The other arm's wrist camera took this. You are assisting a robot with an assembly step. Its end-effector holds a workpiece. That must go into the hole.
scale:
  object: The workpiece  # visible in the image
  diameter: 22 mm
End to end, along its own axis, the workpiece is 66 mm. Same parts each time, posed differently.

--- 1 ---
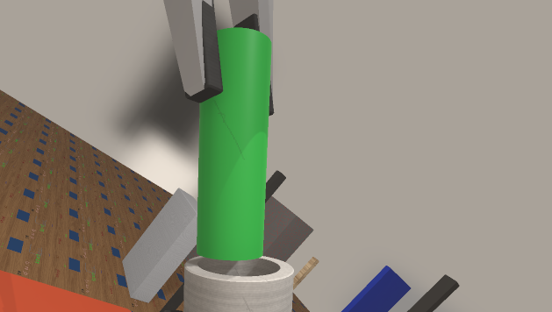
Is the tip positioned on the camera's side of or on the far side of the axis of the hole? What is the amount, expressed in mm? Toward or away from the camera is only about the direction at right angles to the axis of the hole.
2.6 mm to the far side

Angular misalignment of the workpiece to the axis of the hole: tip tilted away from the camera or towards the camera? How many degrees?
0.0°

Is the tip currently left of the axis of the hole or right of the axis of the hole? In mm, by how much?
3.1 mm left

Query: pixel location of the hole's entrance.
(238, 264)

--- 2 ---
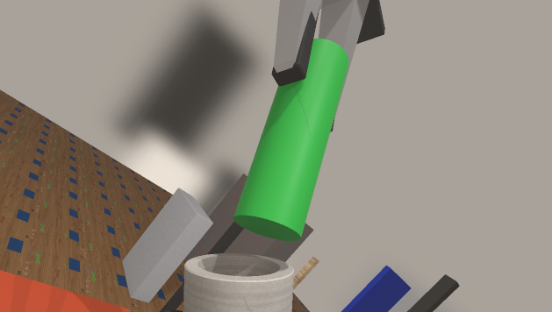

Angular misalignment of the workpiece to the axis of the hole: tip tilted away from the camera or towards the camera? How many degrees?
21.0° towards

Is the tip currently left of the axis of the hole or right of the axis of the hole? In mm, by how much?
8.4 mm right

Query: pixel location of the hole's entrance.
(238, 264)

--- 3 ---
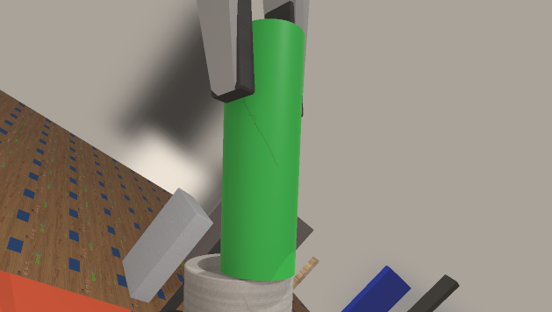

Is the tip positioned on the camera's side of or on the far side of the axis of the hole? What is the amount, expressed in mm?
7.1 mm to the camera's side

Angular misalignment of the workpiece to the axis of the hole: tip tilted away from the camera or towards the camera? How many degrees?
0.8° towards

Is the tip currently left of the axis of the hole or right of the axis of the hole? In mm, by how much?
5.8 mm right

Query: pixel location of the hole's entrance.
(238, 264)

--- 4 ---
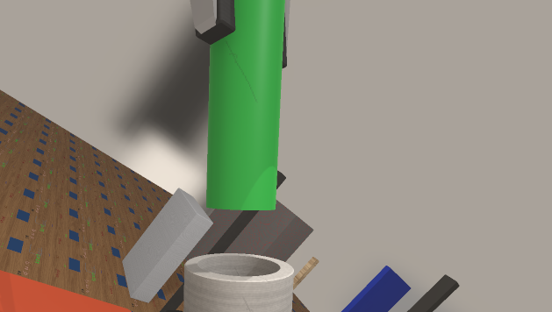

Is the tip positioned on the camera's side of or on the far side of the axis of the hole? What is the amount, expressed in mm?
0.0 mm

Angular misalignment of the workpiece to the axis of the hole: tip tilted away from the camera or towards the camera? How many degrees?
0.0°

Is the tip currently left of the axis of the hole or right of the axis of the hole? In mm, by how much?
0.0 mm

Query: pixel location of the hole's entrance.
(238, 264)

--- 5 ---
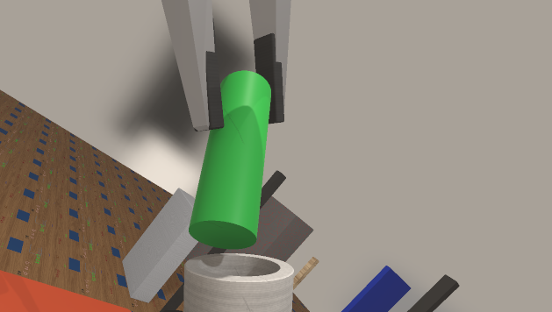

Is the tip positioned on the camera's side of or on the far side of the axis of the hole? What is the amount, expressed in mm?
0.7 mm to the camera's side

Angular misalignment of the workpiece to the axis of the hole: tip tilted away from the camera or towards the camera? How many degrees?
32.1° towards

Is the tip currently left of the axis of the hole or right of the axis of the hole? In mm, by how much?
5.6 mm left

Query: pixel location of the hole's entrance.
(238, 264)

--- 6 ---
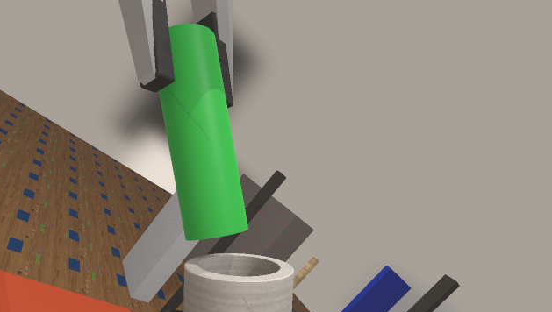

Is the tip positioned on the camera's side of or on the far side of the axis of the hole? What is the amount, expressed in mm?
6.7 mm to the far side

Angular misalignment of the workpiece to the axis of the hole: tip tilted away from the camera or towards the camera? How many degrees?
2.8° towards

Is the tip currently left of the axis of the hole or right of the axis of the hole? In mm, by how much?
7.5 mm left

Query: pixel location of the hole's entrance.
(238, 264)

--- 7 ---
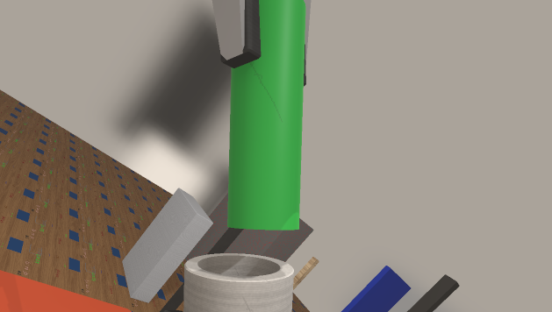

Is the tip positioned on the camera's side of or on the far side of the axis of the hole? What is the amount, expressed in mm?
1.9 mm to the camera's side

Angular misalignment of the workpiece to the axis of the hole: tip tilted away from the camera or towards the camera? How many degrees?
3.8° towards

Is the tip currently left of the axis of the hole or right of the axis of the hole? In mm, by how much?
7.2 mm right

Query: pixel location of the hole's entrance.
(238, 264)

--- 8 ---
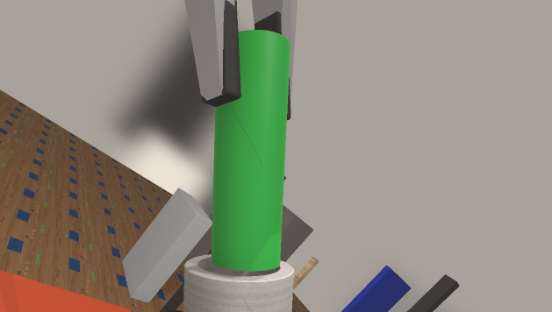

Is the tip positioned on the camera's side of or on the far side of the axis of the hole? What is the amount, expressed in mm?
0.2 mm to the camera's side

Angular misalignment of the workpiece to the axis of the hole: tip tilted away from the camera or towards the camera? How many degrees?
0.0°

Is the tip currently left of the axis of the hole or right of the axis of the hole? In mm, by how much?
2.2 mm right

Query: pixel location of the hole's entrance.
(238, 264)
